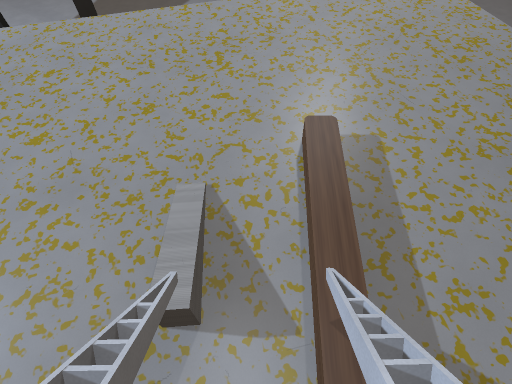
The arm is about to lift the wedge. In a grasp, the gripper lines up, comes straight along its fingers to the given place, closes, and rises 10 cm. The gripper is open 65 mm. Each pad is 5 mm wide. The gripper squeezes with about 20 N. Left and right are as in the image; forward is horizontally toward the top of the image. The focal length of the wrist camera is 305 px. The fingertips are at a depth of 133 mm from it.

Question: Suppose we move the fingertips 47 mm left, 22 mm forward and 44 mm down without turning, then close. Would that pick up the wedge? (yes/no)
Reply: yes

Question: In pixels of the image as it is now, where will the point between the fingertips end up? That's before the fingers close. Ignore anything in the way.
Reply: [176, 267]
